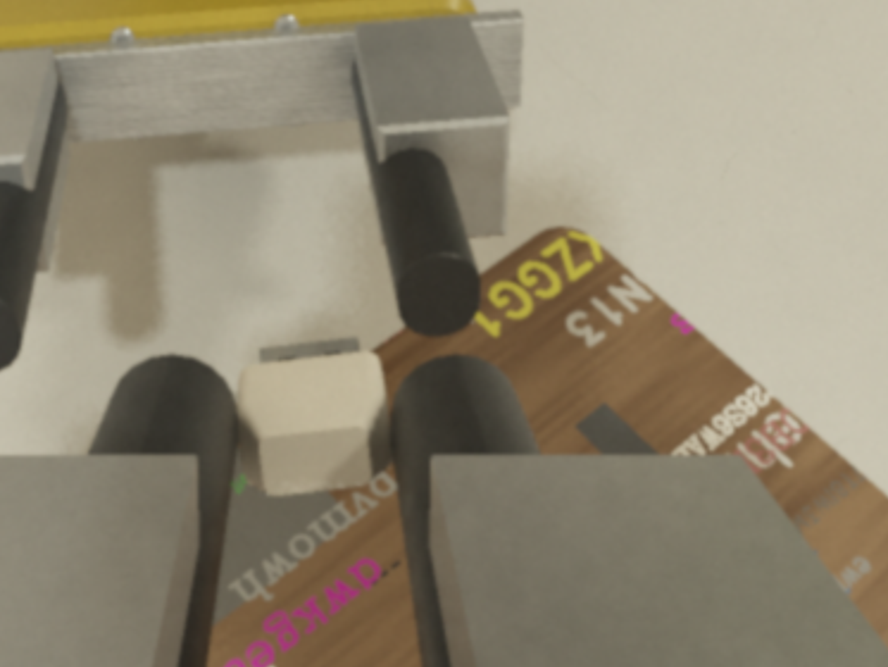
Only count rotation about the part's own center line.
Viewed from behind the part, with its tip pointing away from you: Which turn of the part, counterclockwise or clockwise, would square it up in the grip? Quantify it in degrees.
7° clockwise
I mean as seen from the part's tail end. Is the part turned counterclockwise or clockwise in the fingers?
Counterclockwise
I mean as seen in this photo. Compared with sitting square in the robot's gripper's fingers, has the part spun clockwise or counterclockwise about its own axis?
Counterclockwise
